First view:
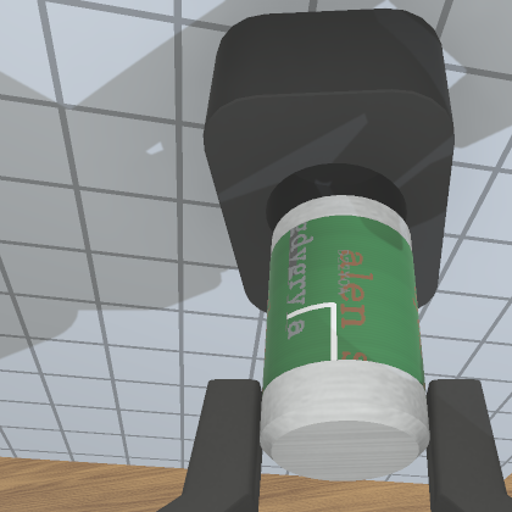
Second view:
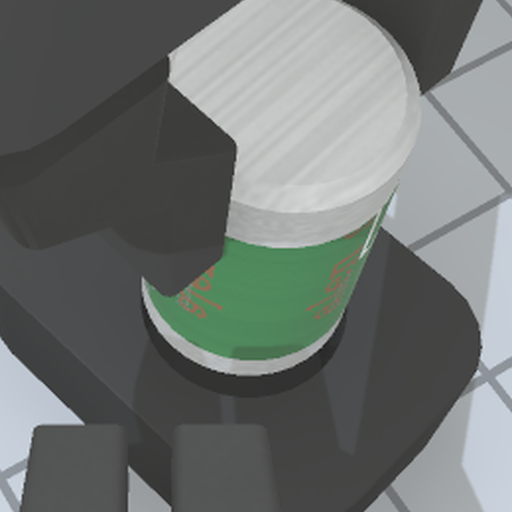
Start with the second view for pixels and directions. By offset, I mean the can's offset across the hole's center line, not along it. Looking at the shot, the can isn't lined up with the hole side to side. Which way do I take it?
Right

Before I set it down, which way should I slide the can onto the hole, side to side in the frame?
Right

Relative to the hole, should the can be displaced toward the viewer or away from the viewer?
Away from the viewer

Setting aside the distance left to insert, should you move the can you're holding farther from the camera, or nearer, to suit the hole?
Farther
